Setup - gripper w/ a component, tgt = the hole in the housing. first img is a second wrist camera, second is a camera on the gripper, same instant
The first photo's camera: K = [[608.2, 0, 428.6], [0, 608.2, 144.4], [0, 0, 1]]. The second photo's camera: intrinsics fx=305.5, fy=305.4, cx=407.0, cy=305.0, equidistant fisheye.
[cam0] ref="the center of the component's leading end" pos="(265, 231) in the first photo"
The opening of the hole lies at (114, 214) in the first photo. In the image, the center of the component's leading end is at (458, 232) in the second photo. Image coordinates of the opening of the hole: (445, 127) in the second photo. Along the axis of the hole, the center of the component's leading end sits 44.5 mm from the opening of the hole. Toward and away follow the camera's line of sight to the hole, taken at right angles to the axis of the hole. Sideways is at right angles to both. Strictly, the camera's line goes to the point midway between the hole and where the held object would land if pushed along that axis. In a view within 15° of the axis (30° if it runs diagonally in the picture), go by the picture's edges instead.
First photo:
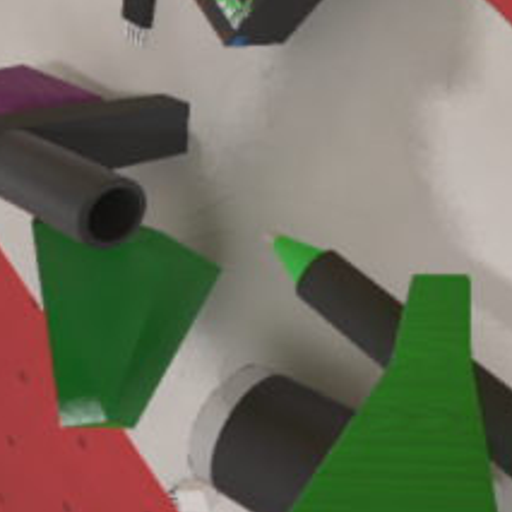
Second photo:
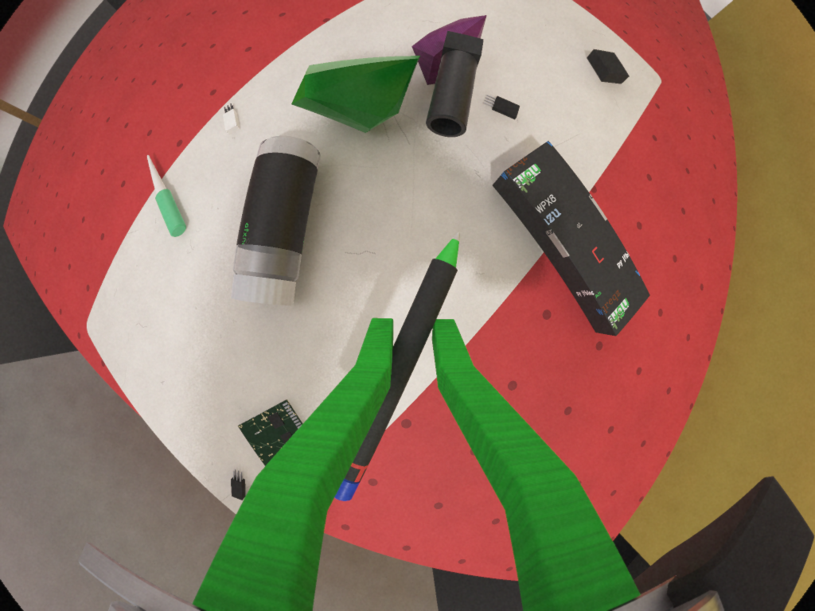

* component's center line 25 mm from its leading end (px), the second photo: (432, 293)
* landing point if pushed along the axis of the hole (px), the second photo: (476, 133)
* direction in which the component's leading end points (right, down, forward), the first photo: [-0.78, -0.49, 0.40]
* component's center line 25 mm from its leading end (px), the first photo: (364, 312)
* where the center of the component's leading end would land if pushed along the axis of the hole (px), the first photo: (111, 162)
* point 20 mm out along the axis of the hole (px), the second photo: (437, 167)
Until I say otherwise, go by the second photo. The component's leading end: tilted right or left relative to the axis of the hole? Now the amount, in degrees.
12° right
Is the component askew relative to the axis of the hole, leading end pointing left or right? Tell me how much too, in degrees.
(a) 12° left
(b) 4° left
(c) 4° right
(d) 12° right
d
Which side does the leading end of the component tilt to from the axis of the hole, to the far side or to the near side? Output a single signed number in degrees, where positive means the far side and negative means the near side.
+5
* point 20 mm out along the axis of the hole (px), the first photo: (176, 245)
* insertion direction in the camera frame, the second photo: [0.20, -0.98, -0.01]
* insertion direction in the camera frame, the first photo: [-0.86, -0.28, 0.42]
